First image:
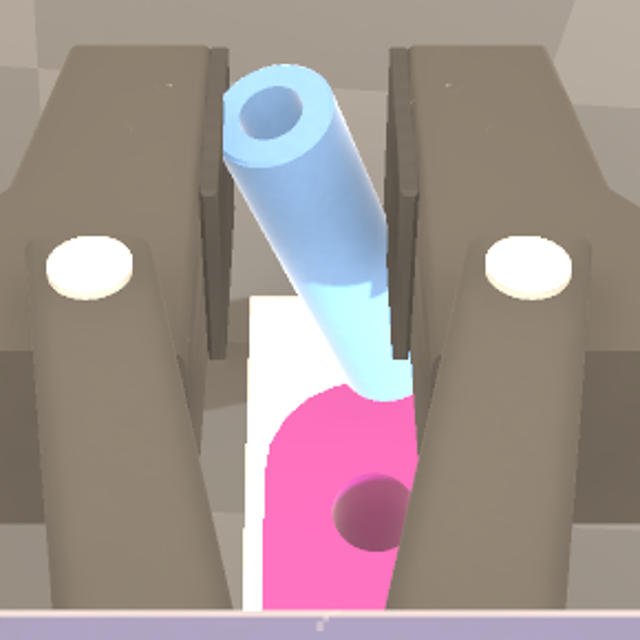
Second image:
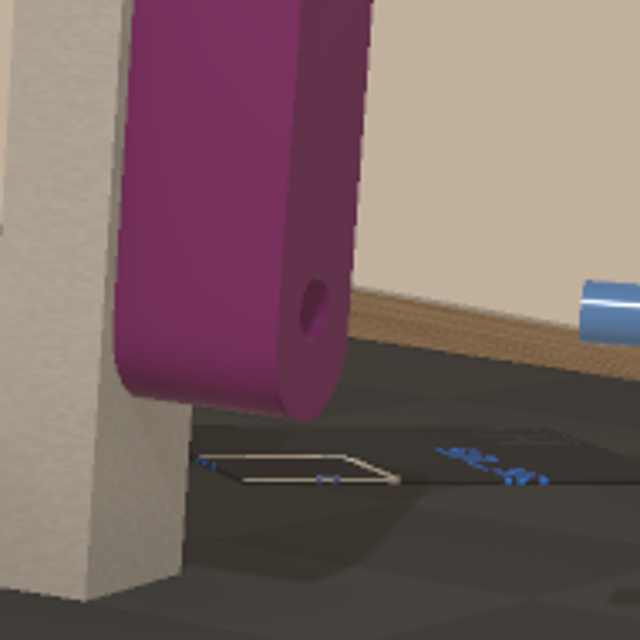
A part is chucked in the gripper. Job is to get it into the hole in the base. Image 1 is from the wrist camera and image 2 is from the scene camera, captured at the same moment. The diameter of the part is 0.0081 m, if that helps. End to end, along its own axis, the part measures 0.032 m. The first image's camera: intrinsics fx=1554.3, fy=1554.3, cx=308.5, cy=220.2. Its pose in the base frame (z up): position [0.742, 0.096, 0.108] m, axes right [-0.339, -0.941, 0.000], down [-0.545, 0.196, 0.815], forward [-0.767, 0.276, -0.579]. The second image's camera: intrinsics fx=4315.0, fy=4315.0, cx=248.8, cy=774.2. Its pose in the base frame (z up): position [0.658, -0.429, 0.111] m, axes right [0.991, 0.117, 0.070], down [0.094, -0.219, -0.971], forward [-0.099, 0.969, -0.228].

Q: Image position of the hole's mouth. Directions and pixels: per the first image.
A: (374, 512)
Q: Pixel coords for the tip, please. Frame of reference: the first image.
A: (390, 355)
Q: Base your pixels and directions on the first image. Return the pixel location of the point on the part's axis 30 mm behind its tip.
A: (279, 129)
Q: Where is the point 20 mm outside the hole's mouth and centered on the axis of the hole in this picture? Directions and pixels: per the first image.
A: (382, 417)
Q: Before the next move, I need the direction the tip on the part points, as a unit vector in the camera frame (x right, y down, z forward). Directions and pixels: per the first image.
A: [0.28, 0.55, 0.79]
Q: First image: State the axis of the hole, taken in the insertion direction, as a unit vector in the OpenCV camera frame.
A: [0.00, 0.58, 0.82]
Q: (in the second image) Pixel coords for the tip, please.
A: (583, 311)
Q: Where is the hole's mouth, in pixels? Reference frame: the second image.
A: (314, 309)
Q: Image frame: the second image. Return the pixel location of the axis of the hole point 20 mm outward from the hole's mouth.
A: (452, 327)
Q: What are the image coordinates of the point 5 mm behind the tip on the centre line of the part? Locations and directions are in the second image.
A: (622, 314)
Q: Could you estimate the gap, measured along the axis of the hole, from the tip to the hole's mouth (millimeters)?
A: 38.0 mm
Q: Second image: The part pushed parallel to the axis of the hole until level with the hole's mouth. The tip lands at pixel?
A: (317, 277)
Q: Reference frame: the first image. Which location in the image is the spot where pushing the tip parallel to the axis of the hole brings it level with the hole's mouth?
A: (373, 551)
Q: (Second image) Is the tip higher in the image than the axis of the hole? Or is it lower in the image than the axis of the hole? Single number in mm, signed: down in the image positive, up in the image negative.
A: -4.2
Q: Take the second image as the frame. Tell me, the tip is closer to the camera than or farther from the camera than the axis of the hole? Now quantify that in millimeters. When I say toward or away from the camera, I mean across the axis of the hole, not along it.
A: closer, 0.3 mm
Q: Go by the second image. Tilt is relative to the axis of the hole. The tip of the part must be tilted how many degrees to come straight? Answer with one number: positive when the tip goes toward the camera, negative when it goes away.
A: -16°
